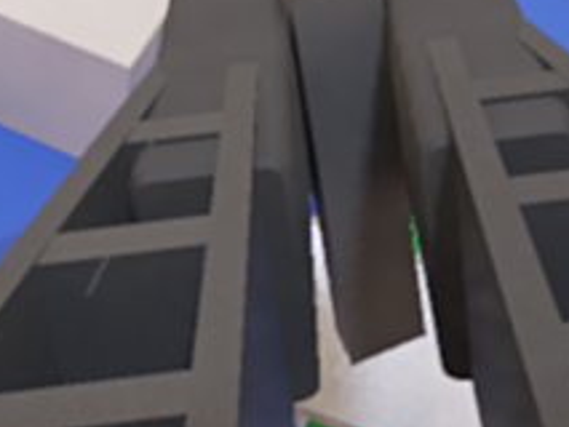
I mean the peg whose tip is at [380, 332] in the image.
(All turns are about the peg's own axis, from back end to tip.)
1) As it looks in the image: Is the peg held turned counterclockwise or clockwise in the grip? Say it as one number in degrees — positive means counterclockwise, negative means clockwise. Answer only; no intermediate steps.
16.5

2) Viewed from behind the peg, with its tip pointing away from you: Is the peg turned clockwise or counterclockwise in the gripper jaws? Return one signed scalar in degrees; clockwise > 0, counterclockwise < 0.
-16.5

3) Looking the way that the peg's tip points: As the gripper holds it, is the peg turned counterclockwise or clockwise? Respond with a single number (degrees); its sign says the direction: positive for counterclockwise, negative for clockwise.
16.5

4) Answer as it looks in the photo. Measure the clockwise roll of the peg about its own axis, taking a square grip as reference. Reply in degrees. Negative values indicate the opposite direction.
-16.5
